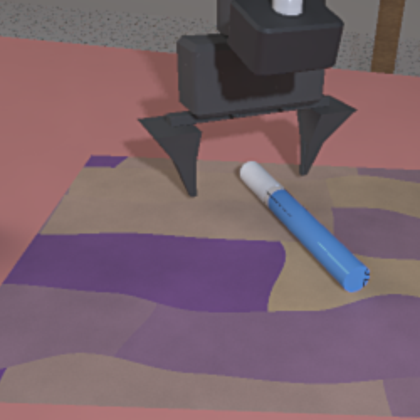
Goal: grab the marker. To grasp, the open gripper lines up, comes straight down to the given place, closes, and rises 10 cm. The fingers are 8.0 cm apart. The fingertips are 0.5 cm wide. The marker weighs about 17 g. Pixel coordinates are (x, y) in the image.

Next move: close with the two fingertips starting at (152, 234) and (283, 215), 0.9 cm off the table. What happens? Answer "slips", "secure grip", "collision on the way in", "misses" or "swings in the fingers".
collision on the way in
